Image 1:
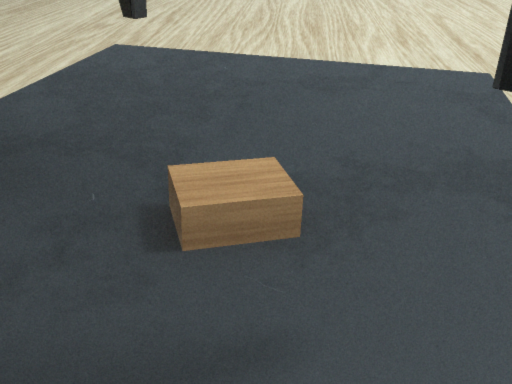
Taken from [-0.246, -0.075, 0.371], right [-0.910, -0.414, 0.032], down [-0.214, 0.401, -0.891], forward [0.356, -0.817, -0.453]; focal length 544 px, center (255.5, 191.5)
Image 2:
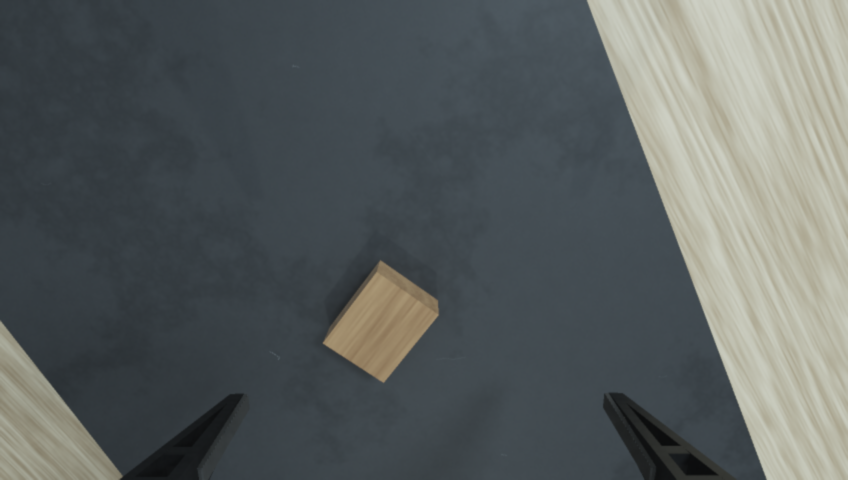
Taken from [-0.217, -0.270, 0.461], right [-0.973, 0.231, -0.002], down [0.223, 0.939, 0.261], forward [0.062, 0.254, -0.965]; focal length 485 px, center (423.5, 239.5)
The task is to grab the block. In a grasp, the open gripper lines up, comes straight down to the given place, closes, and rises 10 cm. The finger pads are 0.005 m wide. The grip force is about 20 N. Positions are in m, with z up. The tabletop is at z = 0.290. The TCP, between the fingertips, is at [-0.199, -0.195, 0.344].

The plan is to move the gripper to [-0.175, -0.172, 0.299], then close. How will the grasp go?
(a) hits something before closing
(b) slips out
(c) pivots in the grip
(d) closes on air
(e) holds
d

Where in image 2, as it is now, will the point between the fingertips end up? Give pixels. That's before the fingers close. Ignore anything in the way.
[377, 395]

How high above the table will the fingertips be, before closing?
0.009 m

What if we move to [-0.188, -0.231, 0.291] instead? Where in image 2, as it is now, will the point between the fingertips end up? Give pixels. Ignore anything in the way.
[373, 237]

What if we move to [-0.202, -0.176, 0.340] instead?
[450, 445]

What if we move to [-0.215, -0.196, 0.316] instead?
[471, 339]

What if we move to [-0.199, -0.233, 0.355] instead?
[388, 288]
